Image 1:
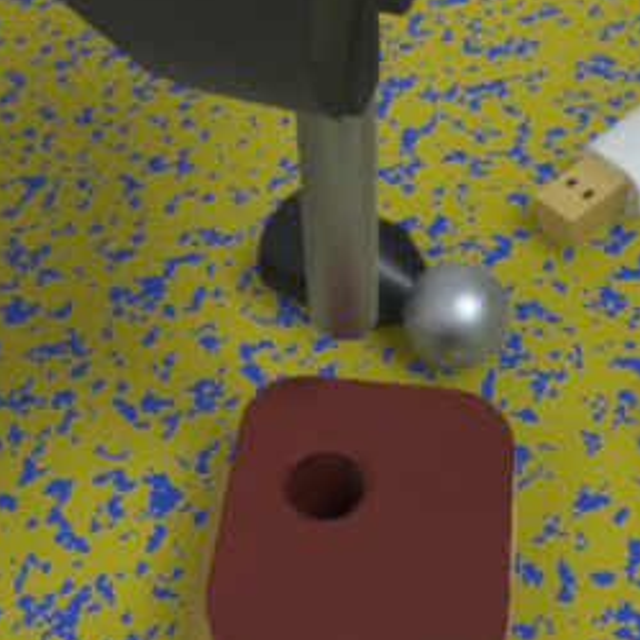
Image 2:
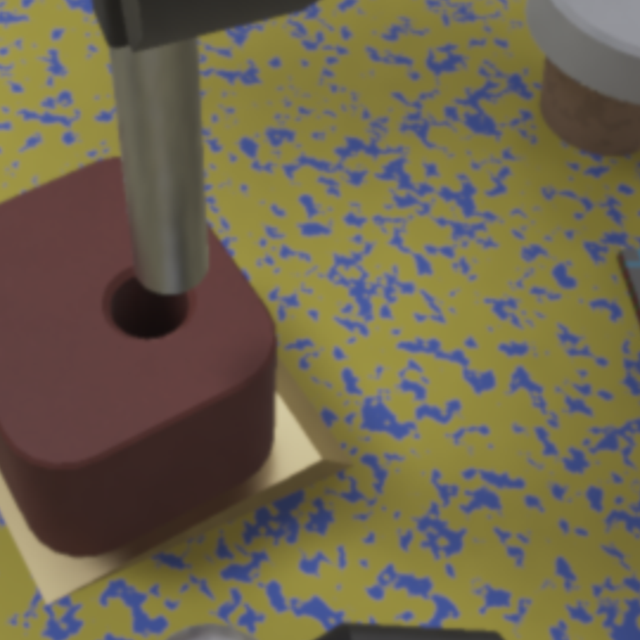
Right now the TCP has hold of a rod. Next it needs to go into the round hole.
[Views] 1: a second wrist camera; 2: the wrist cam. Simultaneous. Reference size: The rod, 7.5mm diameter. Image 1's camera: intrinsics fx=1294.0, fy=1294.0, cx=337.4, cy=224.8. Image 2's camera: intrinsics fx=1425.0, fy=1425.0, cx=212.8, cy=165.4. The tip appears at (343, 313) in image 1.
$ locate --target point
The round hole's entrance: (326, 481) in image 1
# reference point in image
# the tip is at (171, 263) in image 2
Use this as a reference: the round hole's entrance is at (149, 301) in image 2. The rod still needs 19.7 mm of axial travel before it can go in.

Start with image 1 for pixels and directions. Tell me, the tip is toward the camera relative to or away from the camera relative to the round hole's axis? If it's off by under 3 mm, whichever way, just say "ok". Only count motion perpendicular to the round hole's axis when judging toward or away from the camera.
away
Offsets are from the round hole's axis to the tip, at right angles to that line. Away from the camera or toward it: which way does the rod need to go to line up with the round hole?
toward
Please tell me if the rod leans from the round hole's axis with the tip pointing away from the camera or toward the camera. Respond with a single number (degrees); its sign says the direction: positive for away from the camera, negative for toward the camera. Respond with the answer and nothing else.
+1
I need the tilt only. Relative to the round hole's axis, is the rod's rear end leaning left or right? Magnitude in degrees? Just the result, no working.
left, 1°
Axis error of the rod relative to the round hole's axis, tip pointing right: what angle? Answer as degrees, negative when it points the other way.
+1
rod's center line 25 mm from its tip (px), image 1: (337, 154)
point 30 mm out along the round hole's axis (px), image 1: (319, 323)
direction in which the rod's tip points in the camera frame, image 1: [0.03, 0.65, 0.76]
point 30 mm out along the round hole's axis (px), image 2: (131, 128)
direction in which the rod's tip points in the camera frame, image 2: [0.03, 0.65, 0.76]
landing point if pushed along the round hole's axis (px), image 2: (179, 367)
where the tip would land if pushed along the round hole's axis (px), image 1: (345, 413)
